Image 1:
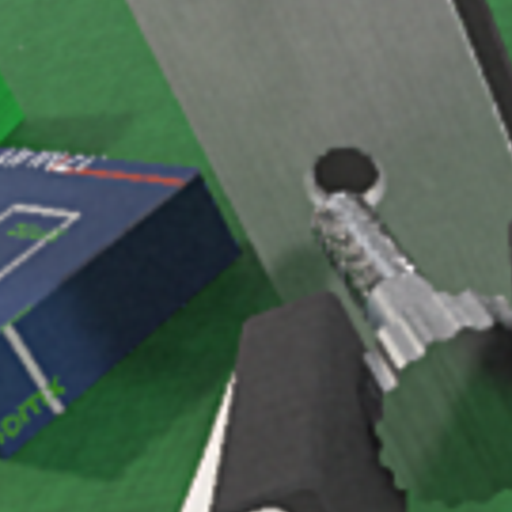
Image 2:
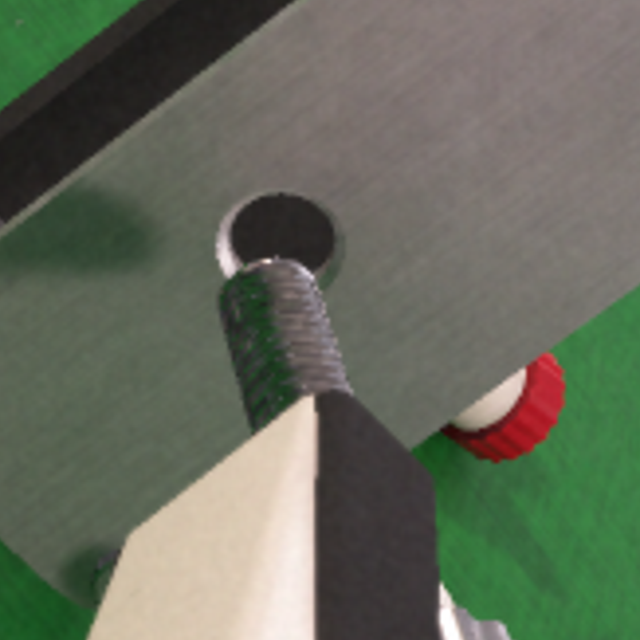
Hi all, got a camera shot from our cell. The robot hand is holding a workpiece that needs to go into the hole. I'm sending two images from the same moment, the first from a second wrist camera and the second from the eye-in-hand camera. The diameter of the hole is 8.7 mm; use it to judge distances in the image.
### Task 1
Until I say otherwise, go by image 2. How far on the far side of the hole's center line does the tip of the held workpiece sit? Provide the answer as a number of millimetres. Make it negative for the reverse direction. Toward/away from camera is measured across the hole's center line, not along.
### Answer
0.4

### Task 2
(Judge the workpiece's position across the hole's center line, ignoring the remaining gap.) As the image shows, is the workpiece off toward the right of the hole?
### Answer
No

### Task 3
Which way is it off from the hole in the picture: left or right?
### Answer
Left

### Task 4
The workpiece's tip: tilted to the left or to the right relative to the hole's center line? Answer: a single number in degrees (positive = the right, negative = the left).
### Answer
-13.4

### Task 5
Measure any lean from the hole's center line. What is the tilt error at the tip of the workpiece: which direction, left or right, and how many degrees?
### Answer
Left, 13.4°

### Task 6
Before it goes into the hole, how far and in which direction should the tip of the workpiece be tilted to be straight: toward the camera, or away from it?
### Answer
12.8° away from the camera

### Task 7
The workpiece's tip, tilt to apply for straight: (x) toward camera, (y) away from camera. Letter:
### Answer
y
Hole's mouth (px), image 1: x=344, y=181
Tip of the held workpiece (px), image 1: x=342, y=220
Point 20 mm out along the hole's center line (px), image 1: x=337, y=263
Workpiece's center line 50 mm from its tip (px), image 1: x=473, y=413
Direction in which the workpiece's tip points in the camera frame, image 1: [-0.40, -0.28, 0.87]
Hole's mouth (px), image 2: x=281, y=246
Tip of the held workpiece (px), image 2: x=267, y=295
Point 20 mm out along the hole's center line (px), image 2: x=272, y=358
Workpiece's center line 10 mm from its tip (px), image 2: x=292, y=379
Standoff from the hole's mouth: 8.6 mm
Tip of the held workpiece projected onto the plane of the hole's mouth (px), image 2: x=271, y=250
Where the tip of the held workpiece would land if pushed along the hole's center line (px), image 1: x=345, y=186

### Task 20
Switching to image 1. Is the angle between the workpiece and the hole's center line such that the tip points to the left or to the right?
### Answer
Left

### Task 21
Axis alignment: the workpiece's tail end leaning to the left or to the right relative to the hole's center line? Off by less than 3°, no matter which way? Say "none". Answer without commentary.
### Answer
Right

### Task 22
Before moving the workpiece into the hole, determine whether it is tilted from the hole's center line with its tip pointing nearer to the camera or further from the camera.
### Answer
Further

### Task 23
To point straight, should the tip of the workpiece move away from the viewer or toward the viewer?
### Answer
toward
